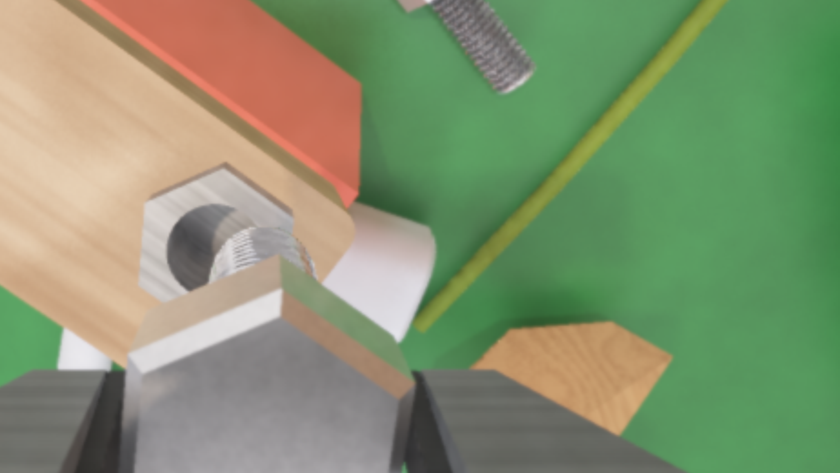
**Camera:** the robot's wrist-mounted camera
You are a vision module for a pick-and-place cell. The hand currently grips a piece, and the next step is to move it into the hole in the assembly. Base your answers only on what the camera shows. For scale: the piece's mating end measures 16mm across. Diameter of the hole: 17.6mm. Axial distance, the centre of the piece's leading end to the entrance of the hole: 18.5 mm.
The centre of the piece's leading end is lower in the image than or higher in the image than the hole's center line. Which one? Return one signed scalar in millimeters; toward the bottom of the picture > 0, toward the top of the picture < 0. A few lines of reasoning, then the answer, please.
Tip at (263, 274), hole at (215, 252)
Gap along the axis ≈ 18.5 mm
Pushed straight in, it lands at (263, 244)
Its miss has a component of 8.3 px toward the top of the picture
Scale that way ≈ 5.47 px/mm
Offset = 8.3 / 5.47 = 1.5 mm
Answer: -1.5
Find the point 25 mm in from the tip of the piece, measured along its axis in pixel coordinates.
(263, 332)
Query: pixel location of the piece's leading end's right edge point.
(310, 274)
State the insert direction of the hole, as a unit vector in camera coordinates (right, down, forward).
[0.00, -0.19, 0.98]
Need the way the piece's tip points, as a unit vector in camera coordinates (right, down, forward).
[0.00, -0.19, 0.98]
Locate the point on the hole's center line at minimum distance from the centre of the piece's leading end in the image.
(208, 283)
